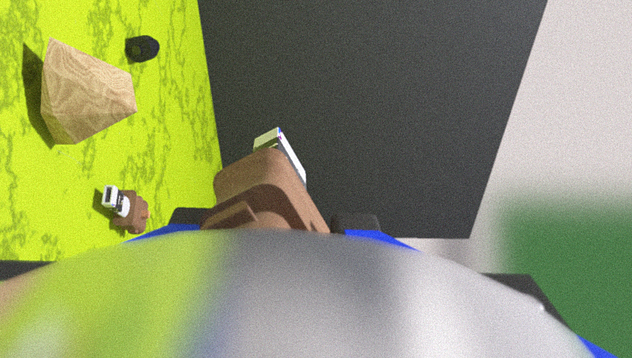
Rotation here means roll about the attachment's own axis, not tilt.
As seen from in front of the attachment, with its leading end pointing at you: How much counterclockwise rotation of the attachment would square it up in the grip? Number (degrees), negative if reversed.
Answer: 31
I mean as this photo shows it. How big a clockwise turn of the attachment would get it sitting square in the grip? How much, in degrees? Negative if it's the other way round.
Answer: 31
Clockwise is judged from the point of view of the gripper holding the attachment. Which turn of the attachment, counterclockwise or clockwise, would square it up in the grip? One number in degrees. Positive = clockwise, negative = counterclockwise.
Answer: 31
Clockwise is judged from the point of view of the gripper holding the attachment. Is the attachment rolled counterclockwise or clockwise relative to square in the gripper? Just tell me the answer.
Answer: Counterclockwise
